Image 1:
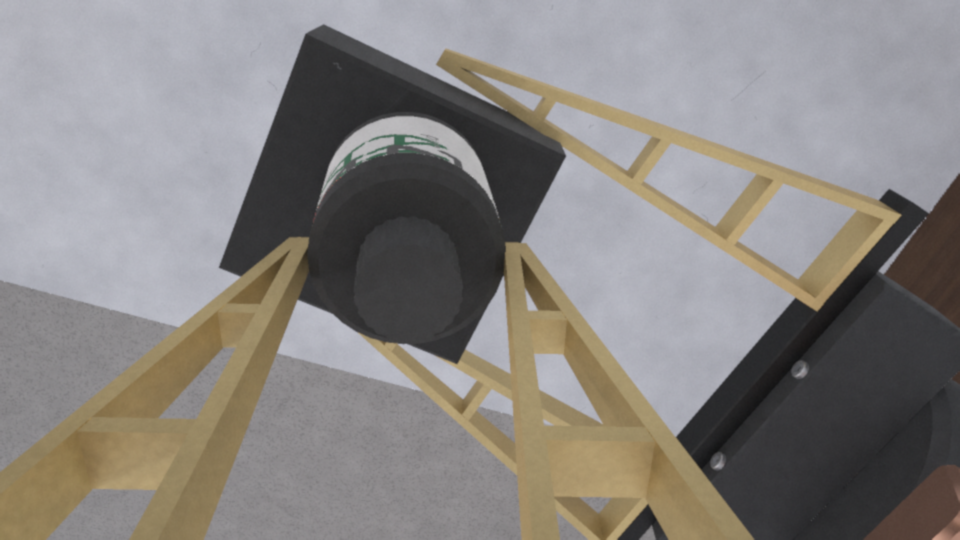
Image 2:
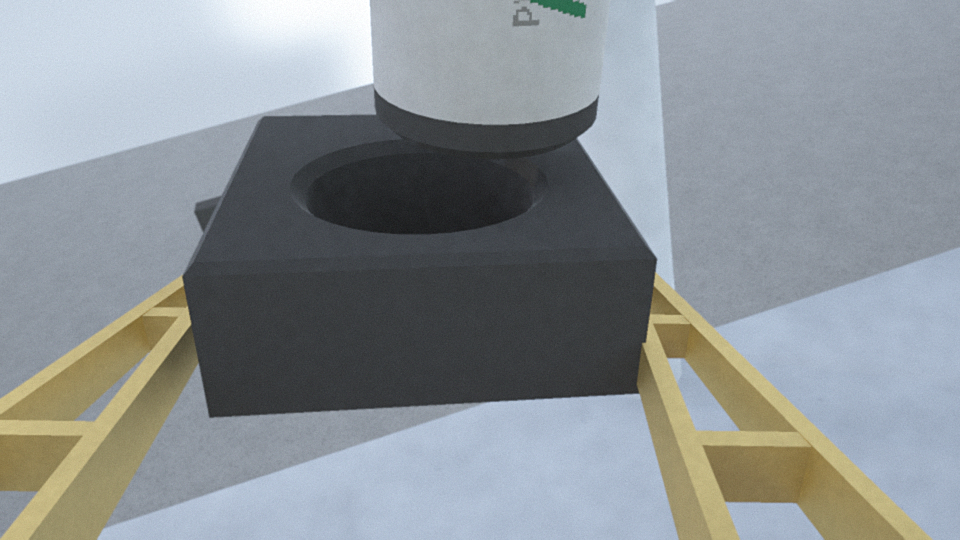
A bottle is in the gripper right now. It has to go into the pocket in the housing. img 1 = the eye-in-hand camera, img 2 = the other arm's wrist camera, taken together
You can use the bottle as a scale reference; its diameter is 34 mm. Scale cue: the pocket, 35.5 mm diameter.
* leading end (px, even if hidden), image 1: (406, 187)
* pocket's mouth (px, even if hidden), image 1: (406, 222)
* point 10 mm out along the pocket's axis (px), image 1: (402, 237)
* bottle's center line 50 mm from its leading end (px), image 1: (408, 288)
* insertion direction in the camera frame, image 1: [-0.01, -0.38, 0.92]
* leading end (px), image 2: (485, 117)
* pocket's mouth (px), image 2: (420, 179)
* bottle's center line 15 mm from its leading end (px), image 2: (488, 20)
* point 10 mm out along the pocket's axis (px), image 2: (418, 116)
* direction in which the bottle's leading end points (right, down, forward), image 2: [-0.03, 0.84, 0.55]
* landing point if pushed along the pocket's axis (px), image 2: (484, 169)
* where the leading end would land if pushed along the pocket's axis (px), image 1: (409, 176)
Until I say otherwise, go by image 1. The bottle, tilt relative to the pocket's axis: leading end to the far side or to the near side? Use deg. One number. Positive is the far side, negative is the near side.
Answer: -0.6
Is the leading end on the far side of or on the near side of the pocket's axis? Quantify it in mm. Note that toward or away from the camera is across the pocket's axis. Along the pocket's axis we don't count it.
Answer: near side, 10.9 mm
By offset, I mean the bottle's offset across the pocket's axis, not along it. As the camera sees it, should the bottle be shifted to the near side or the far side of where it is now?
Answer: the far side
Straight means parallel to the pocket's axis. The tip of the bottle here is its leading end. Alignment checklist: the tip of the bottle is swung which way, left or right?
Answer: left
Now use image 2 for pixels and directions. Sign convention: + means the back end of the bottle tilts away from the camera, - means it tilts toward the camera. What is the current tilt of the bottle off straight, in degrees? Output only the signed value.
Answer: -5.2
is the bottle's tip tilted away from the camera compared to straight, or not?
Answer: yes
